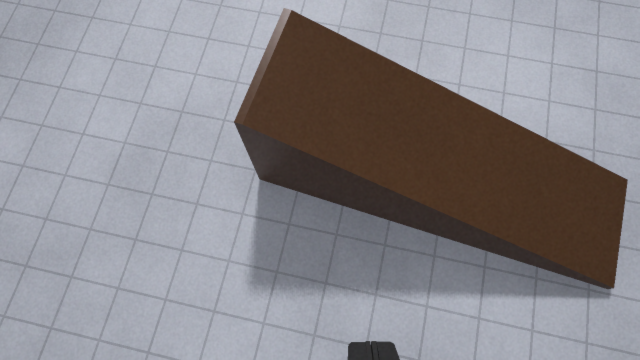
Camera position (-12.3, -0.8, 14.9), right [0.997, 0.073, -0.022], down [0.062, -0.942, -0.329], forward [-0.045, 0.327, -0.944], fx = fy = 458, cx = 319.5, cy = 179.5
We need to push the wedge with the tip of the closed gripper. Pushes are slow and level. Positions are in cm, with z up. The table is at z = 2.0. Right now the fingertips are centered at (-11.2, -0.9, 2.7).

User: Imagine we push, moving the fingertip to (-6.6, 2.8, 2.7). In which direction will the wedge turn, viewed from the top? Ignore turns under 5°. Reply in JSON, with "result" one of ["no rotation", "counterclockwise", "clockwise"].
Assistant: {"result": "counterclockwise"}
